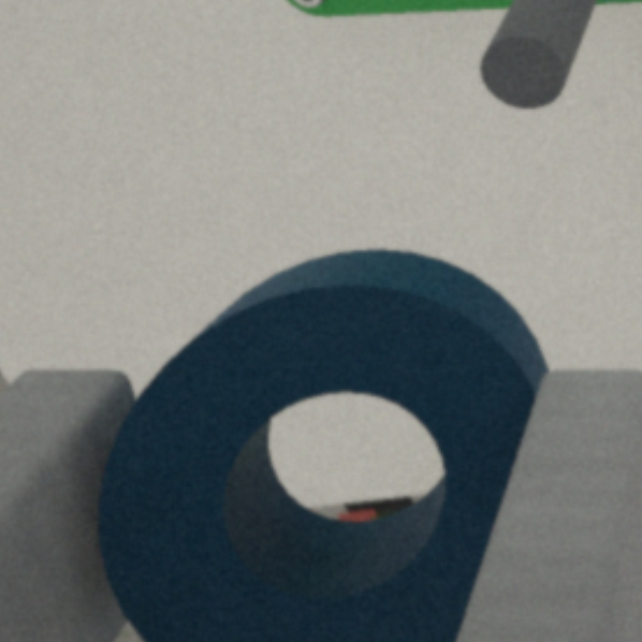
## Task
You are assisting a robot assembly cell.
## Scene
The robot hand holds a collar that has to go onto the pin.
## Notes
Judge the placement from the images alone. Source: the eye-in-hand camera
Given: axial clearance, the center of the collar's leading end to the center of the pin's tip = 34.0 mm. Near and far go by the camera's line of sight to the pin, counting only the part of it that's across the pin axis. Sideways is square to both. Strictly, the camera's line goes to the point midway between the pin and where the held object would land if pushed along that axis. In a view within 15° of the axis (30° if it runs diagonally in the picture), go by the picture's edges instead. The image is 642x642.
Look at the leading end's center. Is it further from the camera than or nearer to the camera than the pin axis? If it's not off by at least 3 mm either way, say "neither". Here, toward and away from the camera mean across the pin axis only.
further
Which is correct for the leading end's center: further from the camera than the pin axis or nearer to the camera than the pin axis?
further
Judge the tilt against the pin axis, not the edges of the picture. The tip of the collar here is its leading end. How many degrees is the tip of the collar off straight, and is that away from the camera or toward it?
30°, away from the camera
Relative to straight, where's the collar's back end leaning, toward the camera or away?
It's leaning toward the camera.
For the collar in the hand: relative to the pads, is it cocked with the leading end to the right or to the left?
left
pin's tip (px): (523, 73)
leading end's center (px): (366, 431)
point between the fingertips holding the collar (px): (356, 458)
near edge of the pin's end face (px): (537, 41)
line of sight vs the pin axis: 35°
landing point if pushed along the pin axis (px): (481, 175)
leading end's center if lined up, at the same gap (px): (414, 310)
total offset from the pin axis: 15 mm
